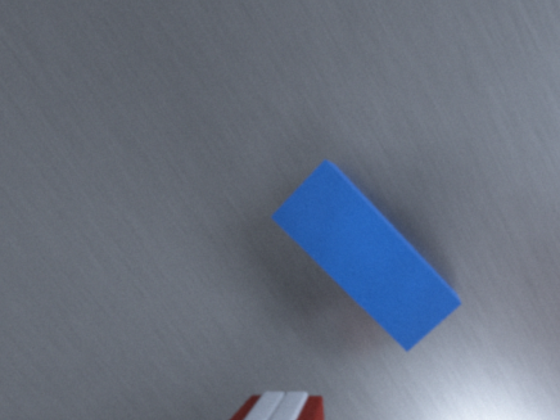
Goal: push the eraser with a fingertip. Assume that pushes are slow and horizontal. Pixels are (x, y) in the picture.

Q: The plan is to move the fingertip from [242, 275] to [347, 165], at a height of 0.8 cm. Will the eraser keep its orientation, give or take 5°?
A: No
